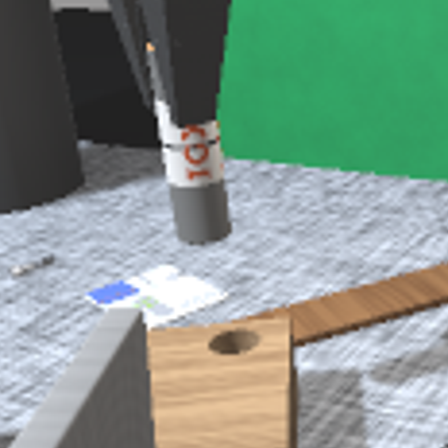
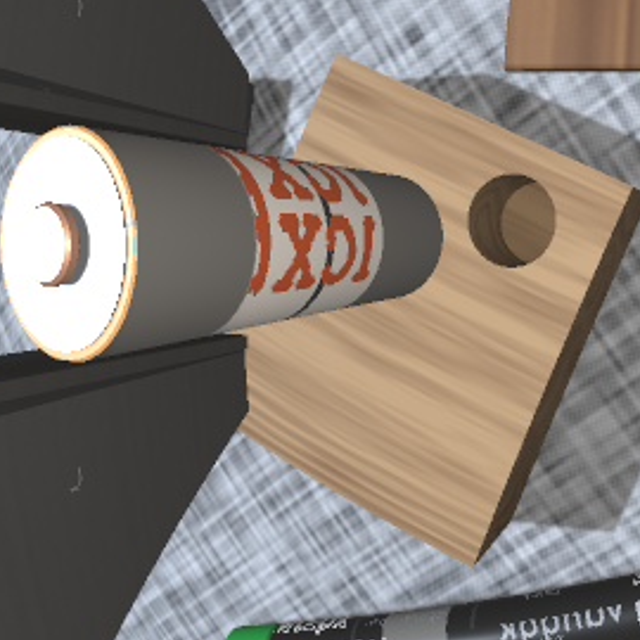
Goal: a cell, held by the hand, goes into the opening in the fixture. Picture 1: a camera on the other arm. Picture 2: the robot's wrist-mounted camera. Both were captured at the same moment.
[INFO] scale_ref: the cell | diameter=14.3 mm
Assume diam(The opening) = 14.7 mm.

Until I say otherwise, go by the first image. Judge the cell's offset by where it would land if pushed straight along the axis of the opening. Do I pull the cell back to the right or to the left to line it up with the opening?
right

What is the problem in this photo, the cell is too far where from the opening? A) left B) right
A

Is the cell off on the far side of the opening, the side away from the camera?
No
